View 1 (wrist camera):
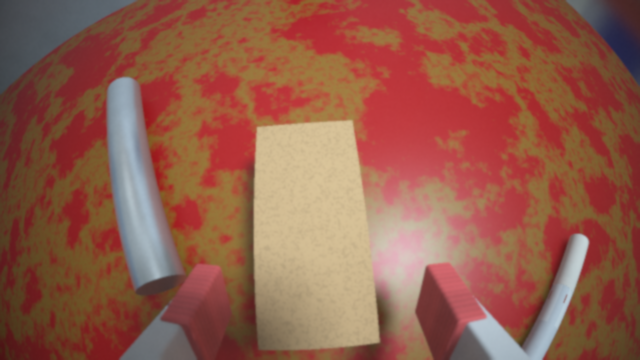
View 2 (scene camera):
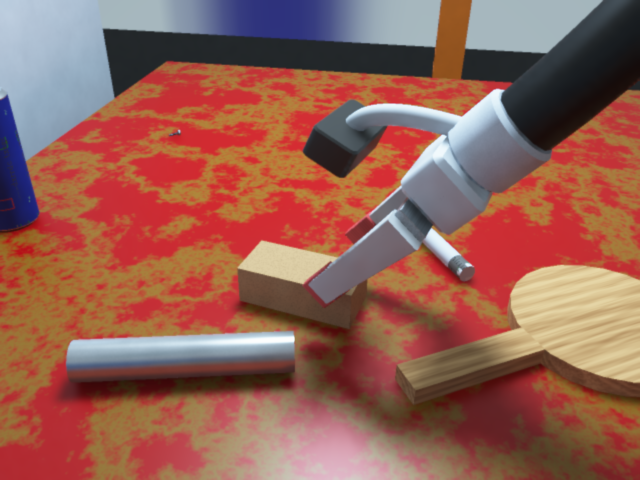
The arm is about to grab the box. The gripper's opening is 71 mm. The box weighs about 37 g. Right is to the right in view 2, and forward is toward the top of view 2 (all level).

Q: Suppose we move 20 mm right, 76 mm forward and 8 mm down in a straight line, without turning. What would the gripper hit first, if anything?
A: The box
